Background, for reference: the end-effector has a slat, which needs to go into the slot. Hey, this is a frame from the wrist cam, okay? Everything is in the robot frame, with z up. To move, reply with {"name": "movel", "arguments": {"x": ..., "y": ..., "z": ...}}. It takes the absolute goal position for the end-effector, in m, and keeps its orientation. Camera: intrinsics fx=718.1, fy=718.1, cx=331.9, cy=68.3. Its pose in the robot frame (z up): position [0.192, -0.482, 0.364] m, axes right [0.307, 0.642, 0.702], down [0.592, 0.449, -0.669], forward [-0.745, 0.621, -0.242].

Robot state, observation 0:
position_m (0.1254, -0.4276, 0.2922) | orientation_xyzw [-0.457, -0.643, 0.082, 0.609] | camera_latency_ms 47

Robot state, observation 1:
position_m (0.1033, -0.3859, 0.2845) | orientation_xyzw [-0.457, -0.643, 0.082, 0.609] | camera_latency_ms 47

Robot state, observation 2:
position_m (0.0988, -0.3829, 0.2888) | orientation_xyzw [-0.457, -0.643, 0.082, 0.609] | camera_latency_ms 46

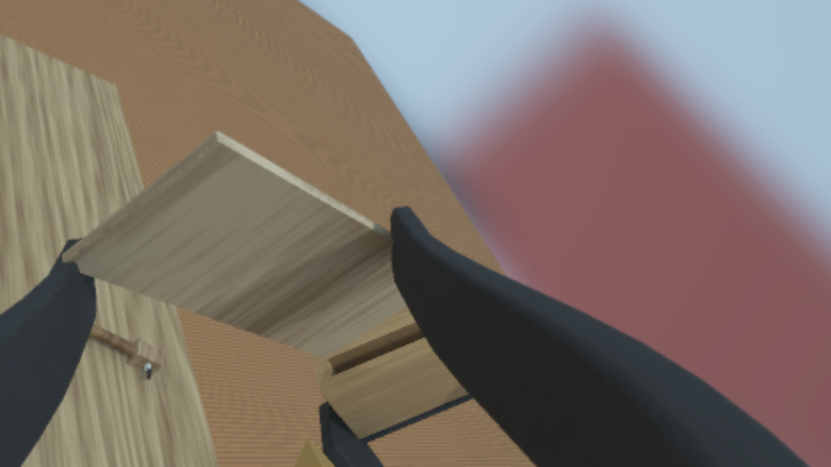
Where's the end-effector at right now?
(0.0988, -0.3829, 0.2888)
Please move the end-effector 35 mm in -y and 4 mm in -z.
{"name": "movel", "arguments": {"x": 0.0988, "y": -0.4179, "z": 0.2848}}
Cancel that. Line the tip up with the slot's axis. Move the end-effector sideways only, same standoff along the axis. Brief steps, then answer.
Now at (0.0988, -0.3829, 0.2888)
Move by (0.0017, 0.0009, 0.0019)
x: 0.0988 + 0.0017 = 0.1005
y: -0.3829 + 0.0009 = -0.3820
z: 0.2888 + 0.0019 = 0.2907
Answer: {"name": "movel", "arguments": {"x": 0.1005, "y": -0.3820, "z": 0.2907}}
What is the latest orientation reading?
[-0.457, -0.643, 0.082, 0.609]
